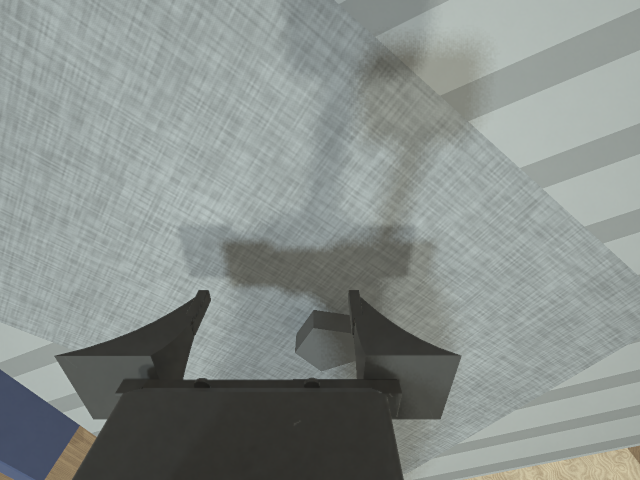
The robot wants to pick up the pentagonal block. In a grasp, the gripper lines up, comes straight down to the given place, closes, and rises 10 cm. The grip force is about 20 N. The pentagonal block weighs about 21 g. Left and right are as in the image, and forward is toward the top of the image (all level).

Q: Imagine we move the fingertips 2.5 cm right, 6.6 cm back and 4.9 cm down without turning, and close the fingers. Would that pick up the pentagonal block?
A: Yes.
